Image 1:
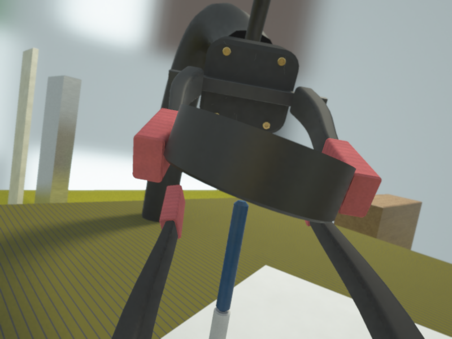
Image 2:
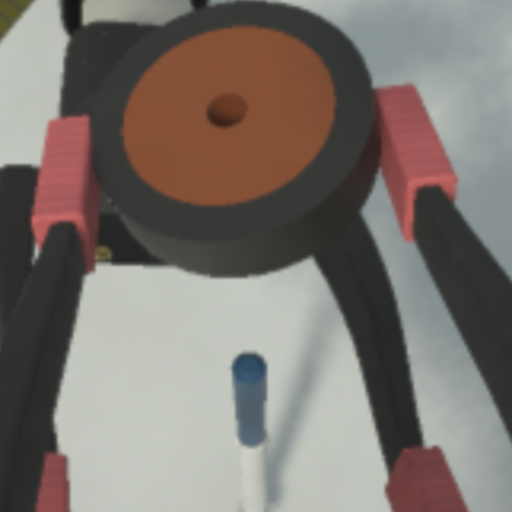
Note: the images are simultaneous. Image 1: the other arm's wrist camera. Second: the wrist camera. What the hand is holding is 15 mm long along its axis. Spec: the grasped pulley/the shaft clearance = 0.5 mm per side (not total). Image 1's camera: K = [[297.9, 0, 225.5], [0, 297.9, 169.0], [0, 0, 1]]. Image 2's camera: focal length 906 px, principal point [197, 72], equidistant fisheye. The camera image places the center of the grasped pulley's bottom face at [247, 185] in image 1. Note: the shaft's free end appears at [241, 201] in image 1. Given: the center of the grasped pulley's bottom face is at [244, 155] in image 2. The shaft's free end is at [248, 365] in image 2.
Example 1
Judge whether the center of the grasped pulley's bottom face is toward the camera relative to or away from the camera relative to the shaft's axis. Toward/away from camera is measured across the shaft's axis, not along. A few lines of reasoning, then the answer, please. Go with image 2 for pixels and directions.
Image 2: lower end at [244, 155], shaft at [248, 365]
Image 1: lower end at [247, 185], shaft at [241, 201]
Let g be the gap along the axis, d the offset away from image 2's camera, and s the offset to the right in image 2
s ≈ 0.7 mm
In image 2 it looks 38.0 mm out along the axis: 0.34 g + 0.94 d - 0.01 s = 38.0
In image 1 it looks 4.6 mm out along the axis: 0.98 g - 0.19 d - 0.01 s = 4.6
Solving: g = 11.7 mm, d = 36.2 mm
Final answer: Away
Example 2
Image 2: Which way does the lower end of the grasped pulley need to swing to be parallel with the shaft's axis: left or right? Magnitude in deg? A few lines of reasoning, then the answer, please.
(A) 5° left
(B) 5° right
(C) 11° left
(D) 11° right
Lower end at [244, 155]
10 mm back along its center line: [232, 125]
If it were straight, that would be at [243, 124]
The difference has a component of 10.7 px left
At about 5.78 px/mm, that's 10.7 / 5.78 = 1.9 mm
Its upper end leans asin(1.9 / 10) = 11° that way, so its lower end points right
Final answer: C
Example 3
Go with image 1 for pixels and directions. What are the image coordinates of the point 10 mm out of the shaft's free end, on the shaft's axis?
[246, 177]
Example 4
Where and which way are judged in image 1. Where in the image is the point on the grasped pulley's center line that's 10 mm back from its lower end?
[259, 152]
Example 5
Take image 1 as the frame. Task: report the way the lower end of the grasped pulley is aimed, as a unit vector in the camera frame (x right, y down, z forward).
[-0.35, 0.93, 0.10]
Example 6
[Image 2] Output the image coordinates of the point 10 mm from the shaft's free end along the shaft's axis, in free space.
[248, 344]
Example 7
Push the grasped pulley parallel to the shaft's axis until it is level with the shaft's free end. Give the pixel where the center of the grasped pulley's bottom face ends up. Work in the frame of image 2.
[245, 188]
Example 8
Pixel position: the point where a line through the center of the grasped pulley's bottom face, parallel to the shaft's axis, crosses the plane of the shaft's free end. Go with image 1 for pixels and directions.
[239, 225]
